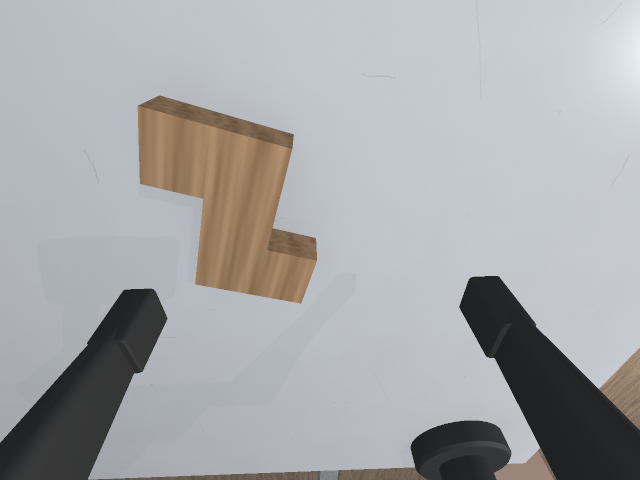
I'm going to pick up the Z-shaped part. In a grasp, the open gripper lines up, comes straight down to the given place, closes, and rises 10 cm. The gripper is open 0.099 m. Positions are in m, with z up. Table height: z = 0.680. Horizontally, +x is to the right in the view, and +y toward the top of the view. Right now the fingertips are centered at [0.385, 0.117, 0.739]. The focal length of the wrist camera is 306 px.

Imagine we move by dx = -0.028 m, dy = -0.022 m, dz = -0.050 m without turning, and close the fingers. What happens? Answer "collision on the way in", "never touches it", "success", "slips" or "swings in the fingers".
success

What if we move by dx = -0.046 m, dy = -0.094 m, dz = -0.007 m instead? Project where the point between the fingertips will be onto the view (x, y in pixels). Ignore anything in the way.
[226, 420]

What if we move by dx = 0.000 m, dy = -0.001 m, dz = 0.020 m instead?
[316, 354]
